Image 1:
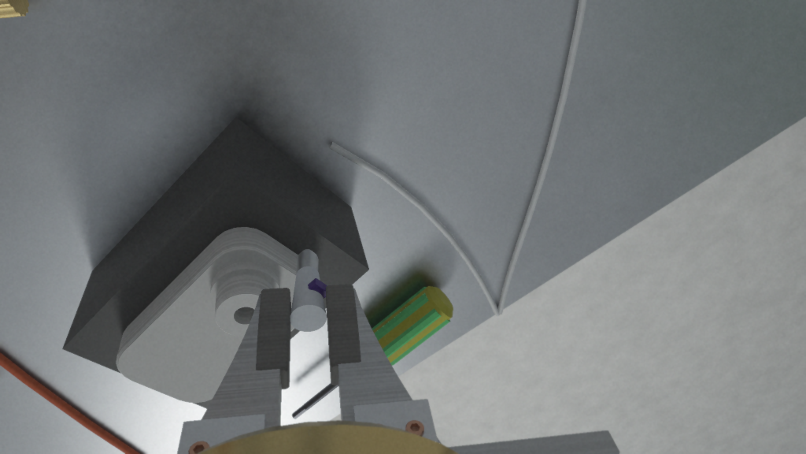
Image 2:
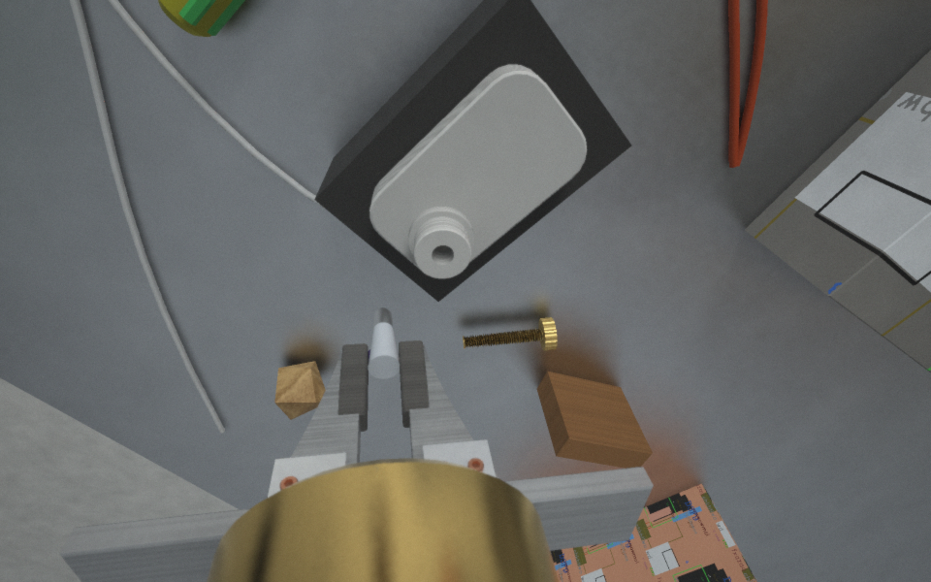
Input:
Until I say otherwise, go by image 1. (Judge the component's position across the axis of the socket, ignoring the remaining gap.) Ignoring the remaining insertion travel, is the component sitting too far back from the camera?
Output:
No.
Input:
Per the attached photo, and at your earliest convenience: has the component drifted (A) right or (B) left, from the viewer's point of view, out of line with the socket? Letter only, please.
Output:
A
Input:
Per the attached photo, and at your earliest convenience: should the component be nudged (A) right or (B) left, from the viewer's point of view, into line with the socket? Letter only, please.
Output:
B
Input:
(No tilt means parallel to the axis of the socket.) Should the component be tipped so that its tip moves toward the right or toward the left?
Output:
Its tip should move toward the left.
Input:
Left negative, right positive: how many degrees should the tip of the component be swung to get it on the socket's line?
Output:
-4°
